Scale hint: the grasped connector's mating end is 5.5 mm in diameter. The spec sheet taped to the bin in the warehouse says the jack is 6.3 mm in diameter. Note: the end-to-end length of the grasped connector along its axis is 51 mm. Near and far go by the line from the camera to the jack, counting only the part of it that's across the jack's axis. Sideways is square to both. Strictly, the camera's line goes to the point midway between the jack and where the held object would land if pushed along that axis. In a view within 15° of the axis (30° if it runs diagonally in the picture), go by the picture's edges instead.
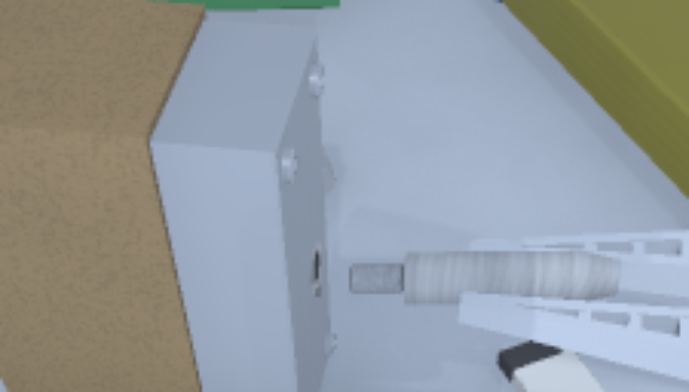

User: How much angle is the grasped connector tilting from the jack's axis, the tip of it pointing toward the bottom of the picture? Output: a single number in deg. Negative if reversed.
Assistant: +6
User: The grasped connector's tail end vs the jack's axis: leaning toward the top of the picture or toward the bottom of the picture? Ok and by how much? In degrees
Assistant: up, 6 degrees
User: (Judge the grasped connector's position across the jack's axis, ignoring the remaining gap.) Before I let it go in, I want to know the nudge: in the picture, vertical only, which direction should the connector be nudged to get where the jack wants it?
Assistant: Up
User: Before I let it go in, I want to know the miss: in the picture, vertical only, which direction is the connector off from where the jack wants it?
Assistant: Down
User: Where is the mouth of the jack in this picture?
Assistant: (316, 267)
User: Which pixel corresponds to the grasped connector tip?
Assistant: (349, 279)
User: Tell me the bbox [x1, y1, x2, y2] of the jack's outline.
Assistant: [313, 250, 319, 284]
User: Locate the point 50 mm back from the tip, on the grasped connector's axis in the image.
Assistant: (610, 277)
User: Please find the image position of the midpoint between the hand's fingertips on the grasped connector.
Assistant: (464, 280)
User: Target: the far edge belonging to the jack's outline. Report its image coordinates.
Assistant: (319, 267)
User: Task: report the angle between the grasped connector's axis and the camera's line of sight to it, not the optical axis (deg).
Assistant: 83 degrees
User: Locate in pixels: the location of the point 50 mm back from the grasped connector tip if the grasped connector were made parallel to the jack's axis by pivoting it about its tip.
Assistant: (607, 305)
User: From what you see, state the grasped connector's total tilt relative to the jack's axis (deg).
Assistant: 6 degrees
